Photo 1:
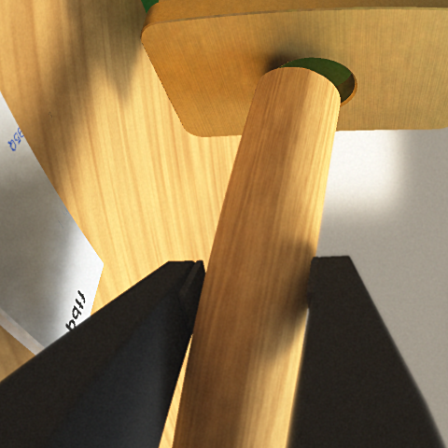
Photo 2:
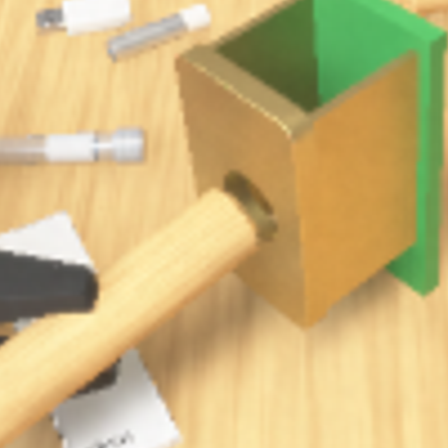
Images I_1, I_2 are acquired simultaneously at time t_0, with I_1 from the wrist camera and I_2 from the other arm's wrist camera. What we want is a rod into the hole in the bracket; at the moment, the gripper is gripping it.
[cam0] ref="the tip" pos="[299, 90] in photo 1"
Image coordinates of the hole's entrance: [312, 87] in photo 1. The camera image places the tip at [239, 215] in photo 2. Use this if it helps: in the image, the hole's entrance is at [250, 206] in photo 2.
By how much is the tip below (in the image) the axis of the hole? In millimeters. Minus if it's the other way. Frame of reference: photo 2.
+0.5
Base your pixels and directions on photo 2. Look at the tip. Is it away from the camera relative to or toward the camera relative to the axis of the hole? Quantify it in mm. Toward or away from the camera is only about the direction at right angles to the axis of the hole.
Away, 3.8 mm
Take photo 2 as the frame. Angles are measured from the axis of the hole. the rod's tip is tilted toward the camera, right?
yes
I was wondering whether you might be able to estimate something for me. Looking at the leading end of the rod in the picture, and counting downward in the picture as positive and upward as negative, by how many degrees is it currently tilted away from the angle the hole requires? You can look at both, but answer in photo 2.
-3°
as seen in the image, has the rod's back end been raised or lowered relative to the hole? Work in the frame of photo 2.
it's been lowered.
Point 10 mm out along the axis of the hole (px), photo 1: [312, 118]
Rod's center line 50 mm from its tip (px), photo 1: [258, 279]
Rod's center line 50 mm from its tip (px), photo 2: [96, 324]
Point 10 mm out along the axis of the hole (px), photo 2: [223, 224]
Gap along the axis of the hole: 2.6 mm
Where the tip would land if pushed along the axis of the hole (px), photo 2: [246, 211]
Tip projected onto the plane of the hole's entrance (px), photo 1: [299, 82]
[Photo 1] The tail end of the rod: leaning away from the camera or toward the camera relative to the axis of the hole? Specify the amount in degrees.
Toward, 2°
